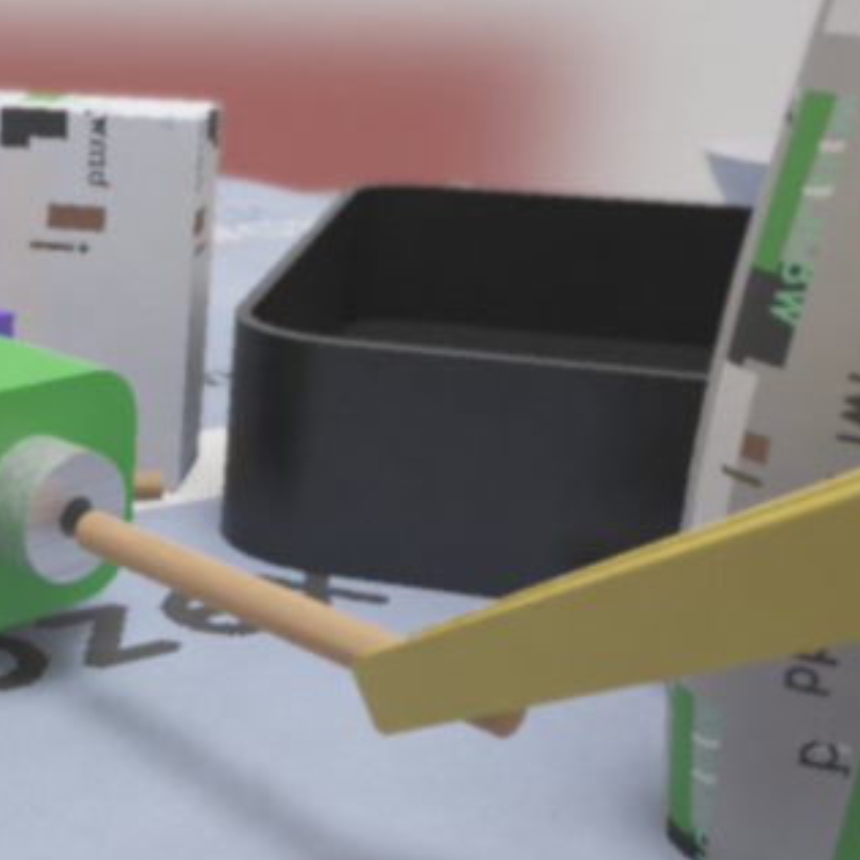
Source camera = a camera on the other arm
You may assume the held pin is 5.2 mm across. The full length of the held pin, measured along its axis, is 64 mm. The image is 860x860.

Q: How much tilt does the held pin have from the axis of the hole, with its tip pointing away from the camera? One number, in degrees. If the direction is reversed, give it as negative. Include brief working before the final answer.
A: If it were straight, the held pin would be seen about 48° from end-on
It's seen about 40° from end-on
Its rear end leans 48 - 40 = 8° nearer to the camera, so its tip points further from the camera
Answer: 8

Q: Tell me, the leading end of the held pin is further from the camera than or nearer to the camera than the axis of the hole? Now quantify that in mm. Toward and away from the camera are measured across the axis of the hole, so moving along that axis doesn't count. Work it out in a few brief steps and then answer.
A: Tip at (92, 531), hole at (76, 517)
Gap along the axis ≈ 3.0 mm
Pushed straight in, it lands at (76, 524)
Its miss has a component of 2.2 px further from the camera
Scale that way ≈ 5.46 px/mm
Offset = 2.2 / 5.46 = 0.4 mm
Answer: 0.4 mm further
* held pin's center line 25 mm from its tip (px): (226, 589)
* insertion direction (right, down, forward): [-0.66, -0.27, 0.70]
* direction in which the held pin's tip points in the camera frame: [-0.56, -0.24, 0.79]
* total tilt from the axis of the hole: 8°
